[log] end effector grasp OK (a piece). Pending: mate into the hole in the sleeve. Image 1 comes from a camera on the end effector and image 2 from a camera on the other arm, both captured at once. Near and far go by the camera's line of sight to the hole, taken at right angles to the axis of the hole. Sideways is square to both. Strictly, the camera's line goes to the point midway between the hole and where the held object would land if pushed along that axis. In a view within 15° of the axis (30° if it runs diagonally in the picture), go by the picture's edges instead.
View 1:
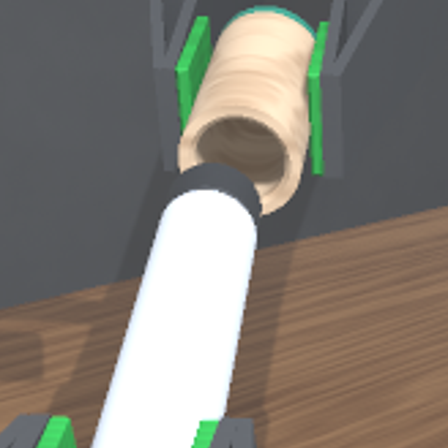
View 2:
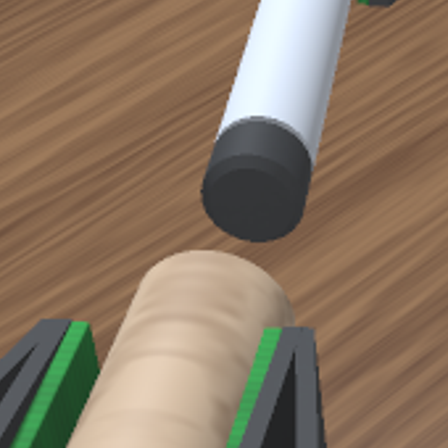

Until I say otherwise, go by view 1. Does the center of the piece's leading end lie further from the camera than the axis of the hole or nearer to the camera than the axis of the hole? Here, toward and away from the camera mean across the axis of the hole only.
Nearer
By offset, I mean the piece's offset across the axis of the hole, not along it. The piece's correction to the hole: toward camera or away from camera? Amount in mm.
Away from camera, 2.3 mm.
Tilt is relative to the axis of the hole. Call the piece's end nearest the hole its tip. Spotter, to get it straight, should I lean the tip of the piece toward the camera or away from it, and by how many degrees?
Toward the camera, 2.9°
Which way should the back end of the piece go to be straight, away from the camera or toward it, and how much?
Away from the camera, 2.9 degrees.
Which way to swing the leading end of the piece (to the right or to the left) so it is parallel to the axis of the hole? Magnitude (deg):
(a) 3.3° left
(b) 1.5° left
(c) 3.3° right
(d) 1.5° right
d
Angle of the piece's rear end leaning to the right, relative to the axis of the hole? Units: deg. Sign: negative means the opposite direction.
1.5
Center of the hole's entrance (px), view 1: x=239, y=162
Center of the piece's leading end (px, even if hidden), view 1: x=216, y=202
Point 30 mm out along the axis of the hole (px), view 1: x=204, y=280
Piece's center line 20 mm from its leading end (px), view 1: x=196, y=281
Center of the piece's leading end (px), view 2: x=251, y=204
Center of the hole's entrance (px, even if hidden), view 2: x=215, y=318
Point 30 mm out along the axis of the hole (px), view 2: x=274, y=161
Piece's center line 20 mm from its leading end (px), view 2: x=278, y=105
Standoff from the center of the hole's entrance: 16.3 mm
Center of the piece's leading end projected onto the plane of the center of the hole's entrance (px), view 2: x=217, y=295
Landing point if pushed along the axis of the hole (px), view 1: x=234, y=142
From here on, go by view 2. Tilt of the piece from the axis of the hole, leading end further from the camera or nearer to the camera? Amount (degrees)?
1.1° further
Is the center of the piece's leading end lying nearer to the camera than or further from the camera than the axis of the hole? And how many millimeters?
2.6 mm nearer
